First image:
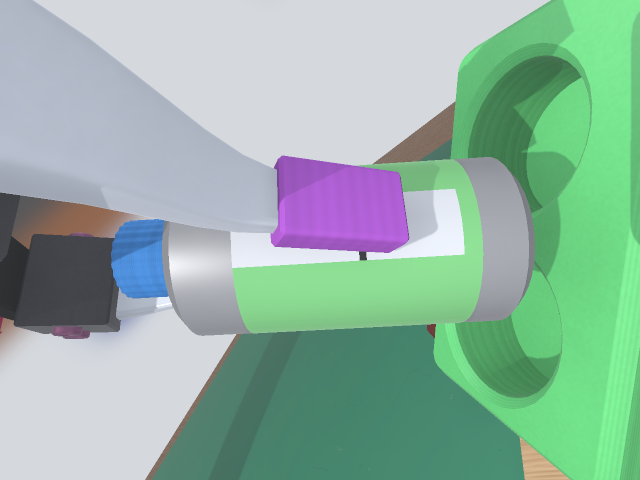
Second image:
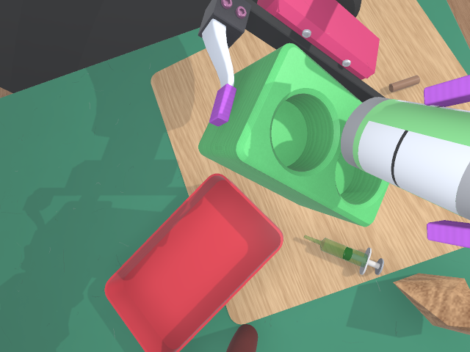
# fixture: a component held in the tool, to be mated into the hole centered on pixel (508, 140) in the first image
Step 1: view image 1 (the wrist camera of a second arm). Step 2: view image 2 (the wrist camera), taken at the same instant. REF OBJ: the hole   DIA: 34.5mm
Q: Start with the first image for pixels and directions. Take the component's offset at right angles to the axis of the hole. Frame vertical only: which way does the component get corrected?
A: Toward the top
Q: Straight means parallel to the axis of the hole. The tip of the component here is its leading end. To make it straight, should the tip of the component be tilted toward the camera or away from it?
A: The tip should be tilted 14° away from the camera.
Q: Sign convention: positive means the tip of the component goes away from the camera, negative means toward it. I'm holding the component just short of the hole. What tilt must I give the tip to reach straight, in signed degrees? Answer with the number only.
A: 14
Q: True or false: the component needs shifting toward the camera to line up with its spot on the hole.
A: False
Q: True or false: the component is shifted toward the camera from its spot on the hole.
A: True
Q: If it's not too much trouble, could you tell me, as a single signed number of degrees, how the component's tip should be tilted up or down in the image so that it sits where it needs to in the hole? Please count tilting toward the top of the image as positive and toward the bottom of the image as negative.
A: -8°
